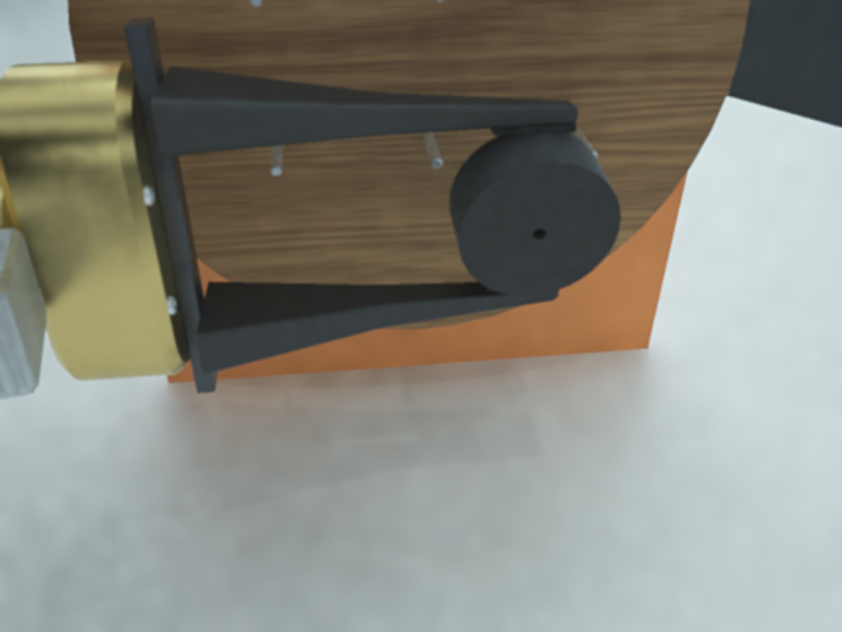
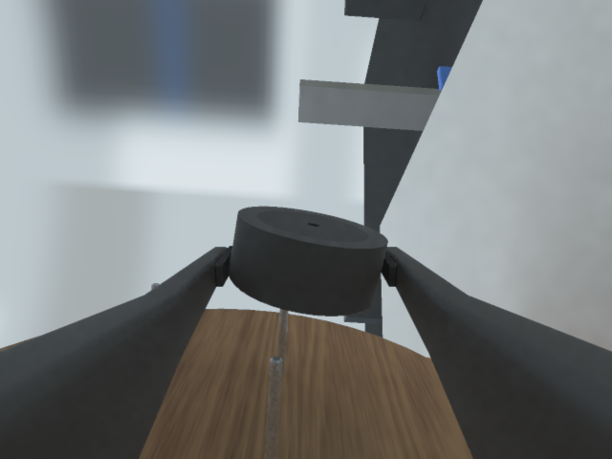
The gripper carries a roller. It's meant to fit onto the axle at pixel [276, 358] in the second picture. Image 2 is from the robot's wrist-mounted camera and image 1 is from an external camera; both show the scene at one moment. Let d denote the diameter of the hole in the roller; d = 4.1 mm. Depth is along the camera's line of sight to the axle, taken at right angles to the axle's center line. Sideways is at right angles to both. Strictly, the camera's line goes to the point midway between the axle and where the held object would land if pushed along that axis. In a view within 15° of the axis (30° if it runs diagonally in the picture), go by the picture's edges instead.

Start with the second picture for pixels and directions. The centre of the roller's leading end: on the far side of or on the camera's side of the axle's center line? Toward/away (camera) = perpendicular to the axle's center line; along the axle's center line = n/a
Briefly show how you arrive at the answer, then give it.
The second picture: leading end at (301, 284), axle at (276, 358)
The first picture: leading end at (525, 194), axle at (437, 164)
Let g be the gap along the axis, d the offset away from the second picture's camera, and s the offset to the right in the second picture
s ≈ 6.2 mm
In the second picture it looks 23.7 mm out along the axis: 0.87 g + 0.49 d - 0.01 s = 23.7
In the first picture it looks 23.3 mm across the axis (right is positive): 0.96 d - 0.28 s = 23.3
Solving: g = 12.6 mm, d = 26.1 mm
Final answer: Far side

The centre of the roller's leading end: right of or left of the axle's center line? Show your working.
Leading end at (301, 284), axle at (276, 358)
Gap along the axis ≈ 12.6 mm
Pushed straight on, it lands at (299, 319)
Its miss has a component of 20.2 px right
Scale that way ≈ 3.26 px/mm
Offset = 20.2 / 3.26 = 6.2 mm
Final answer: Right

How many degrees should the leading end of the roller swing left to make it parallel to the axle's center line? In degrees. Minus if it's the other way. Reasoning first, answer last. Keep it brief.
Leading end at (301, 284)
20 mm back along its center line: (312, 226)
If it were straight, that would be at (305, 225)
The difference has a component of 7.5 px right
At about 3.11 px/mm, that's 7.5 / 3.11 = 2.4 mm
Its back end leans asin(2.4 / 20) = 7° that way, so its leading end points left
Final answer: -7
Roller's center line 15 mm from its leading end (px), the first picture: (535, 223)
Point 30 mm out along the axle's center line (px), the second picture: (282, 254)
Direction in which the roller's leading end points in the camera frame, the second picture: [-0.19, 0.96, 0.21]
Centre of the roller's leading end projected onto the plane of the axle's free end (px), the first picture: (516, 177)

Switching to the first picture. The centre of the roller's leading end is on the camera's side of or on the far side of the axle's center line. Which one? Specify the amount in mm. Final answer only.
15.5 mm to the far side

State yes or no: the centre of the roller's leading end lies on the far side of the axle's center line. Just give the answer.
Yes
